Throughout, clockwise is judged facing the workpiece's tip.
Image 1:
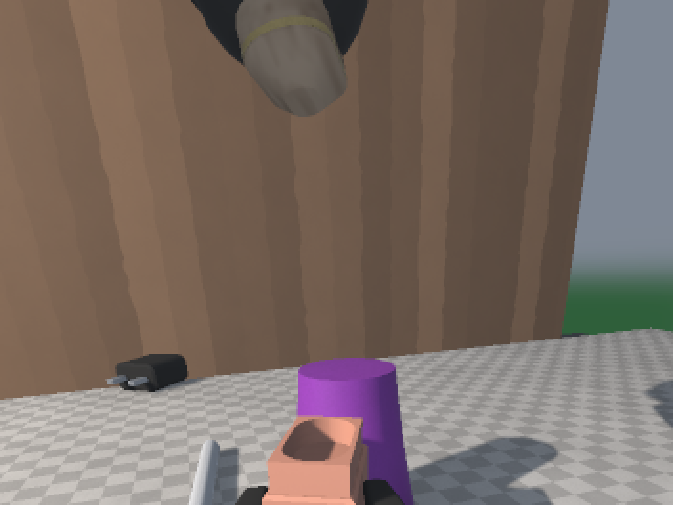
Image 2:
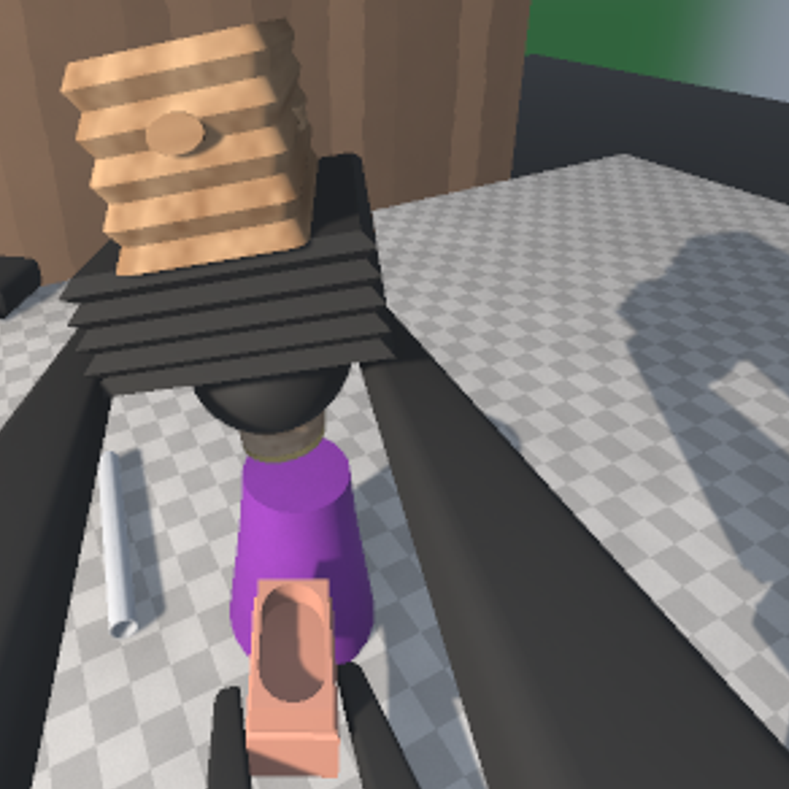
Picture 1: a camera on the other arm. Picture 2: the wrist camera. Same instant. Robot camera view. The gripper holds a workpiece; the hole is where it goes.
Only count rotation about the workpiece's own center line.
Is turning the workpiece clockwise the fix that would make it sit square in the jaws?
yes
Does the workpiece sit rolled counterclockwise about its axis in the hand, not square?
yes
